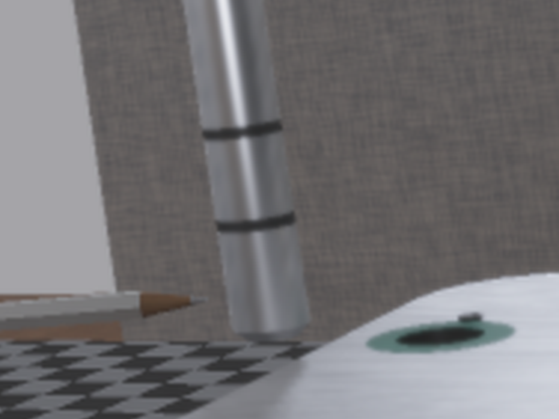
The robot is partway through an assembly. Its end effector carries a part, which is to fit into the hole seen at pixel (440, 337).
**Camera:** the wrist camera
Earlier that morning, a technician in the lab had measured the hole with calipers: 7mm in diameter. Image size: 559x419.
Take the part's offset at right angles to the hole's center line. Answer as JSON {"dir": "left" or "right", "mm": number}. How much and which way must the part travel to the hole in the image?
{"dir": "right", "mm": 13}

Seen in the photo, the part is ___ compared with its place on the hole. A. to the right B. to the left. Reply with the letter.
B

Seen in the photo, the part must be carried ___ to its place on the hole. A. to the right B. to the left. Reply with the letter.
A
